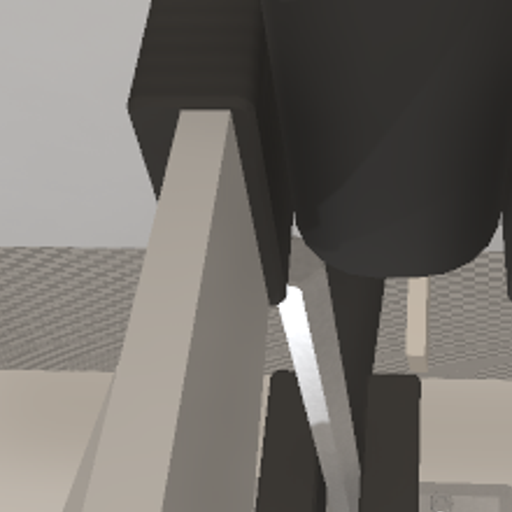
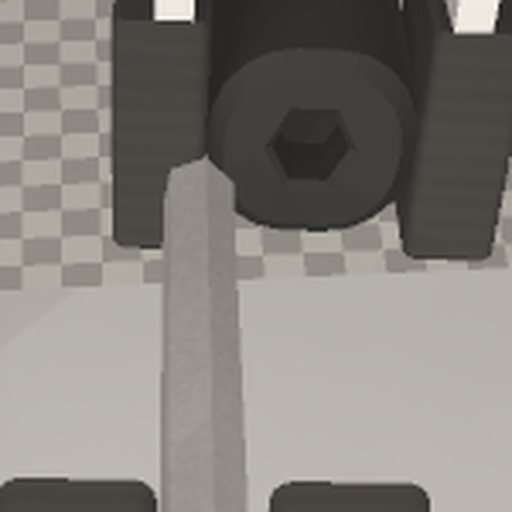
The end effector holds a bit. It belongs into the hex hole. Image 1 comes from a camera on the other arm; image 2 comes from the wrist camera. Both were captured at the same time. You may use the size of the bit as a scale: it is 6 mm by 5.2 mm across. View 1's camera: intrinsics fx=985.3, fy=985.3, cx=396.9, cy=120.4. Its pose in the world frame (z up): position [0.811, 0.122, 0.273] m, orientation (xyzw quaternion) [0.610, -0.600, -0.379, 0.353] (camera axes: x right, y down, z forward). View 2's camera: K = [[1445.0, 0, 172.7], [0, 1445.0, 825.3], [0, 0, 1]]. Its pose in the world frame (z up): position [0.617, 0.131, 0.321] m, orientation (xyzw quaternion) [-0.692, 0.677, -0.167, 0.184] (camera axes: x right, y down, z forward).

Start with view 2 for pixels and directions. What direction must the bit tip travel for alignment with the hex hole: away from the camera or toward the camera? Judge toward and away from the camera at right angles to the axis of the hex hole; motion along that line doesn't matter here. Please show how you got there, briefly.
View 2: tip at [198, 191], hex hole at [310, 150]
View 1: tip at [296, 259], hex hole at [396, 208]
Let g be the gap along the axis, d the offset away from view 2's camera, and s the offset to the right in view 2
s ≈ -9.6 mm
In view 2 it looks 2.1 mm out along the axis: 0.45 g + 0.89 d + 0.07 s = 2.1
In view 1 it looks 4.9 mm out along the axis: 0.53 g - 0.84 d + 0.07 s = 4.9
Solving: g = 8.6 mm, d = -1.2 mm
=> Away
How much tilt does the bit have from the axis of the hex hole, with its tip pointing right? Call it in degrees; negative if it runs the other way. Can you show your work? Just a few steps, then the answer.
Tip at [198, 191]
30 mm back along its center line: [201, 409]
If it were straight, that would be at [190, 409]
The difference has a component of 11.4 px right
At about 14.28 px/mm, that's 11.4 / 14.28 = 0.8 mm
Its rear end leans asin(0.8 / 30) = 2° that way, so its tip points left
=> -2
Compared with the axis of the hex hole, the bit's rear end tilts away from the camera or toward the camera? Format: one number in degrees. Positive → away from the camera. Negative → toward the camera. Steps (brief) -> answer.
If it were straight, the bit would be seen about 28° from end-on
It's seen about 28° from end-on
Its rear end leans 28 - 28 = 0°
=> 0
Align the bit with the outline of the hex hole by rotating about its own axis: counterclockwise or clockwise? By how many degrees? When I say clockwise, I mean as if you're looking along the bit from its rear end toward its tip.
Clockwise, 20 degrees
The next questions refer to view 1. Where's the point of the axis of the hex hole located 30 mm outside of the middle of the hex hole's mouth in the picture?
[396, 349]
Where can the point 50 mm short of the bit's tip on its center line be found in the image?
[335, 441]
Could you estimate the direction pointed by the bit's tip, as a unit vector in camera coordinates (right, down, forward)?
[-0.03, -0.61, -0.79]
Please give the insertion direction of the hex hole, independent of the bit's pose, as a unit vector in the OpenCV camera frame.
[0.00, -0.61, -0.79]
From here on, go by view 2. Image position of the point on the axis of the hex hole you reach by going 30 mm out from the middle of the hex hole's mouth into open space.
[323, 349]
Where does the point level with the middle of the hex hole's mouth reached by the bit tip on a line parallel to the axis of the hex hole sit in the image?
[199, 140]
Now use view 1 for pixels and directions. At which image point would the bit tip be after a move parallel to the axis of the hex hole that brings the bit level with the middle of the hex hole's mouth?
[288, 212]
